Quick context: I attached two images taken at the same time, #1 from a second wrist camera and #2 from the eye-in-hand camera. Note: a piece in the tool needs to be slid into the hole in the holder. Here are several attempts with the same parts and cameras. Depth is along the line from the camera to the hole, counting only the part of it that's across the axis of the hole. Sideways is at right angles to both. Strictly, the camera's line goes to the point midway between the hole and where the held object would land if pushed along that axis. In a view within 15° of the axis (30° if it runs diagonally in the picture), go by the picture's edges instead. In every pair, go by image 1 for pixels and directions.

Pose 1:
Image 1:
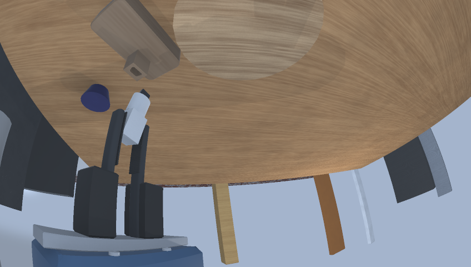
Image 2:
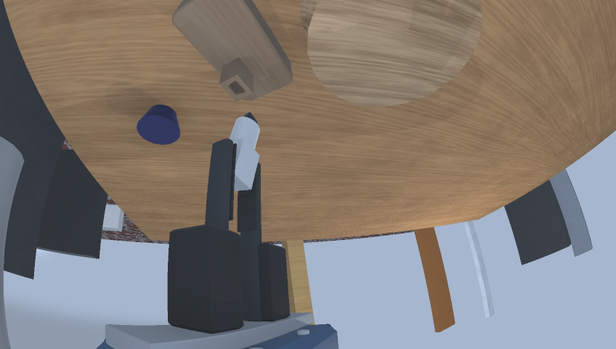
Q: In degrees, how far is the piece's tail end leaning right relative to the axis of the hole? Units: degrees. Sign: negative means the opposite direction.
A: -13
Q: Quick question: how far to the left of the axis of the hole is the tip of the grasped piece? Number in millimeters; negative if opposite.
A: -10.6
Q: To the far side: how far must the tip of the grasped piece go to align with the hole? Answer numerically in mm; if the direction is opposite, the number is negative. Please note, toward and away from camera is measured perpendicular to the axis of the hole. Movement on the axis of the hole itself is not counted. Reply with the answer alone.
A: -6.6
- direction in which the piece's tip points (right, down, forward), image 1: [0.10, -0.85, 0.51]

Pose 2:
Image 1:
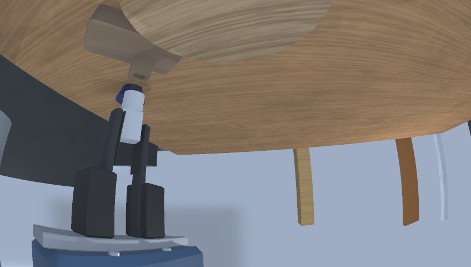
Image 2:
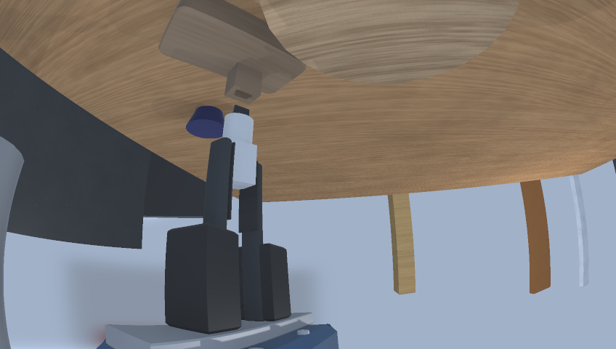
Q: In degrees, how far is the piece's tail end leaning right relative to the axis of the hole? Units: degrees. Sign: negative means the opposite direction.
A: 0
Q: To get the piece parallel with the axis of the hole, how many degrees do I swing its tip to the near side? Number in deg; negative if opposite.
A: 0
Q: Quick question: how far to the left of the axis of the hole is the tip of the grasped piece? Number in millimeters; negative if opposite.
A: 0.1
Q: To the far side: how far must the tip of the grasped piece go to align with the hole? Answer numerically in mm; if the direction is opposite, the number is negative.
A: -0.4
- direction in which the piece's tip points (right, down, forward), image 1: [-0.03, -0.96, 0.28]
